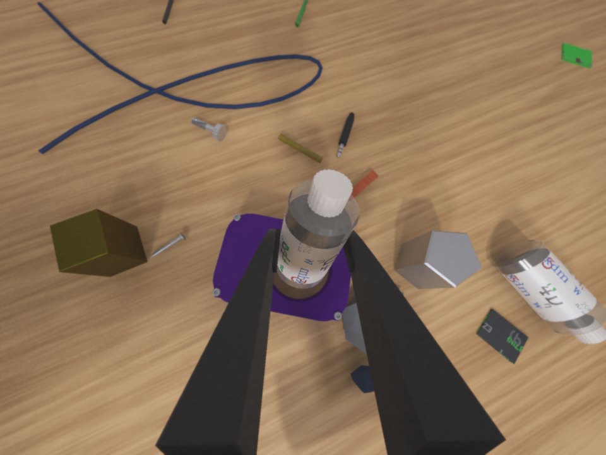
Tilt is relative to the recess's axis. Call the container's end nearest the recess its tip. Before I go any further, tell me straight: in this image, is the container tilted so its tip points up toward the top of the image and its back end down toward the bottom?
No
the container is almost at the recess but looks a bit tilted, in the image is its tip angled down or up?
its tip is angled down.
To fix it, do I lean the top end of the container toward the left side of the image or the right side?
Left side
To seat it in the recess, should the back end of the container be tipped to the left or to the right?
left
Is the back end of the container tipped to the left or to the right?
right
